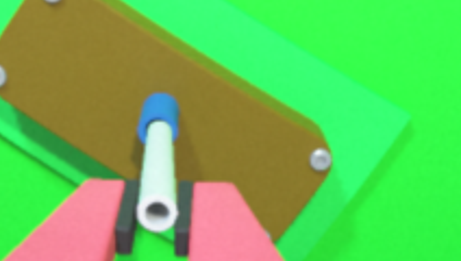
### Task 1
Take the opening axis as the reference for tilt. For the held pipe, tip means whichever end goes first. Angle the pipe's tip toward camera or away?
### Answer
toward

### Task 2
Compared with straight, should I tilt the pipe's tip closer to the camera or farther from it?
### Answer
Closer to the camera.

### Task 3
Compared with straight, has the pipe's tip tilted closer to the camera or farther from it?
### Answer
Farther from the camera.
